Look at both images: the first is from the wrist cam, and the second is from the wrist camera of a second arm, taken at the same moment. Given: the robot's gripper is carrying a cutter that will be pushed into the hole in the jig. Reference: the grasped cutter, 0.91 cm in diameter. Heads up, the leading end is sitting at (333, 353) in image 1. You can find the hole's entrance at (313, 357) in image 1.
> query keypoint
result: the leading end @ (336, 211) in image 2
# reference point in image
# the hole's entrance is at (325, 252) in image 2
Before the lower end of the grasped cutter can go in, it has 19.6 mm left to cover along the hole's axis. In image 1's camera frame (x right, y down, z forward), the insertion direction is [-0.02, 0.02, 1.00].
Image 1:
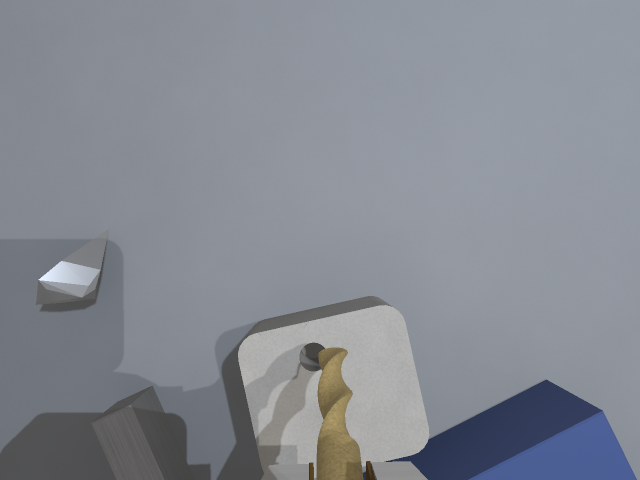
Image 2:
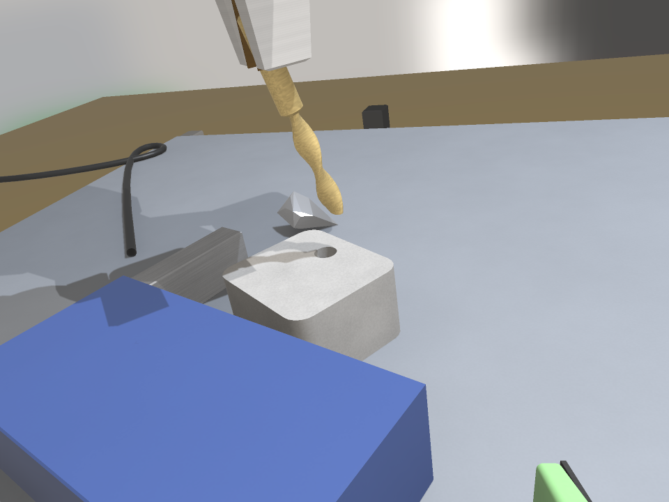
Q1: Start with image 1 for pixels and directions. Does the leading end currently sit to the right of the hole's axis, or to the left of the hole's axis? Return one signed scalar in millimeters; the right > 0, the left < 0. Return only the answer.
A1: 6

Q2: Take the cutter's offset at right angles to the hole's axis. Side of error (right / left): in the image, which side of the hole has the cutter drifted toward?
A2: Right

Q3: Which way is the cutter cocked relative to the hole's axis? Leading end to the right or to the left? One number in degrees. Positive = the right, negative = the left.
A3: 1

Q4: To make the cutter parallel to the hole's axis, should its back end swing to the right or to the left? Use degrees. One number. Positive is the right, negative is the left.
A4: 1

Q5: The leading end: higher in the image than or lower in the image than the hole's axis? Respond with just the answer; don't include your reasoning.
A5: Higher

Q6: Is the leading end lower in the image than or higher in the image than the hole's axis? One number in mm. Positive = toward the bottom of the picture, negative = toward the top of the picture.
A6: -5

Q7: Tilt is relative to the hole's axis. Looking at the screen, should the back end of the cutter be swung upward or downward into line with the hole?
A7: upward

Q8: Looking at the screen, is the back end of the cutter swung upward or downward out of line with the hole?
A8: downward
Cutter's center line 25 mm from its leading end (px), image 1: (335, 399)
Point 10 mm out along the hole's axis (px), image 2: (322, 231)
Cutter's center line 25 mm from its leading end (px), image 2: (312, 158)
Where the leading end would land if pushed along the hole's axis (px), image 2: (342, 252)
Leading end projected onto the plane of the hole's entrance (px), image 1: (330, 341)
